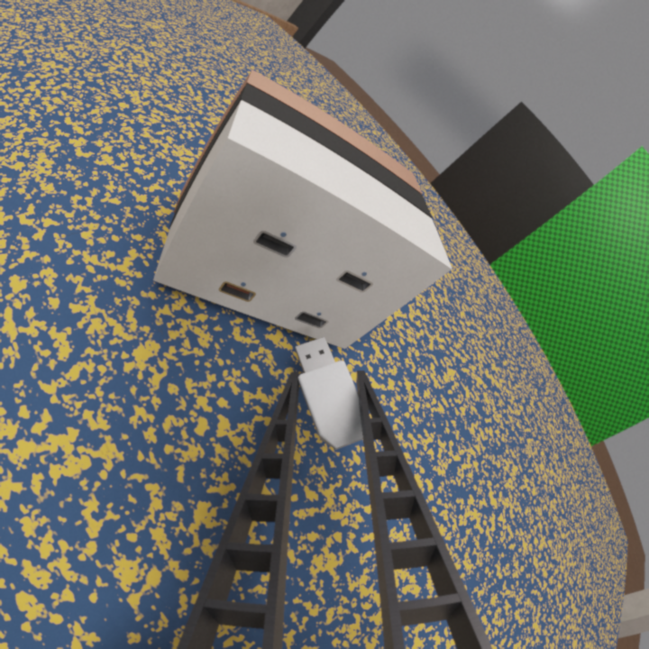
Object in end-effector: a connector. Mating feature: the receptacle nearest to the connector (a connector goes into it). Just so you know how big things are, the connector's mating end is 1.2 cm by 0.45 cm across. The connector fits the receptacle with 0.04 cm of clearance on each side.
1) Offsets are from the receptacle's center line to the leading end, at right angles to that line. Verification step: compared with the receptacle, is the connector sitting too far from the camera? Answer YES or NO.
NO

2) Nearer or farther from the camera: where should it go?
farther

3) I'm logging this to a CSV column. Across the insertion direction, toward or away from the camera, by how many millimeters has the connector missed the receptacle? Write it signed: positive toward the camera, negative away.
8.5

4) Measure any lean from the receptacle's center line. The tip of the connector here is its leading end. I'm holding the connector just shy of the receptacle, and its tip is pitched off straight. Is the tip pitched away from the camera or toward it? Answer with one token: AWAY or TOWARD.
TOWARD

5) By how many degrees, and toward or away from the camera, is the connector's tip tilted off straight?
9 degrees, toward the camera.

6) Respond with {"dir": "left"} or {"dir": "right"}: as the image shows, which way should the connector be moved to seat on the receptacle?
{"dir": "right"}

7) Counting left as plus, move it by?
-1.2 mm

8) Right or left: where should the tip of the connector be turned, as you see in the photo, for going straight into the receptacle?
right

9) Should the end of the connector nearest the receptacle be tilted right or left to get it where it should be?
right

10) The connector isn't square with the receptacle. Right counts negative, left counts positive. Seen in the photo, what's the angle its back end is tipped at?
-17°

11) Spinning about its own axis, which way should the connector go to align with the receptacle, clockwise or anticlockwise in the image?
It should go clockwise.
